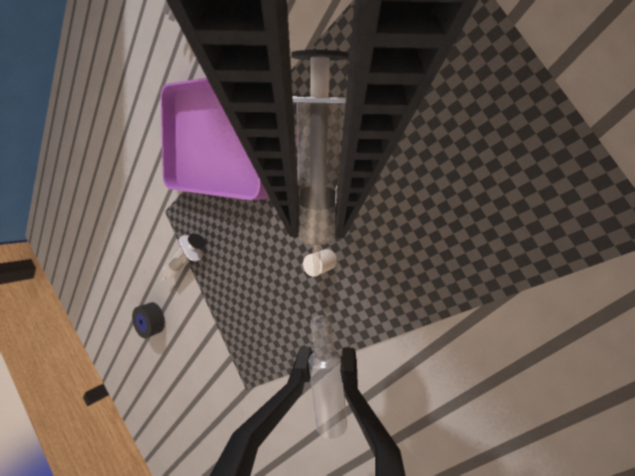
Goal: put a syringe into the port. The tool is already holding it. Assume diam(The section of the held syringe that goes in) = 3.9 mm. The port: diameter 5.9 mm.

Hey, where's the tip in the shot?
[316, 274]
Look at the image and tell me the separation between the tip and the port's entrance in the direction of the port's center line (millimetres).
24.3 mm
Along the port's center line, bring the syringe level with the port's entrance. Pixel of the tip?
[320, 317]
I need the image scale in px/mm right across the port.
1.9
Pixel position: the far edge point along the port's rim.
[320, 317]
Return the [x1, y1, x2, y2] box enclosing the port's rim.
[315, 317, 326, 322]
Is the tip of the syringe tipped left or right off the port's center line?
left
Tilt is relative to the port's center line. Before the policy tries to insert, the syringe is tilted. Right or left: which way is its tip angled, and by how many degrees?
Left, 6 degrees
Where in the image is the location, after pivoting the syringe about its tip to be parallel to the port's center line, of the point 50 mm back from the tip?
[306, 175]
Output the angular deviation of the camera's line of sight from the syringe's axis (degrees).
57°
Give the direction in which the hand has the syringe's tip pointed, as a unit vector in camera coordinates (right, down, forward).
[-0.02, 0.90, 0.44]
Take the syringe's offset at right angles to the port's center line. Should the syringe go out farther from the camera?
No
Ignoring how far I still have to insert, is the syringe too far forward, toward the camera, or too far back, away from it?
It's too far back.
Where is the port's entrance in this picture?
[320, 320]
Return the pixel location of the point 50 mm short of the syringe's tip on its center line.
[318, 178]
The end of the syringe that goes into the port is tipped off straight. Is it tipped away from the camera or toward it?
away
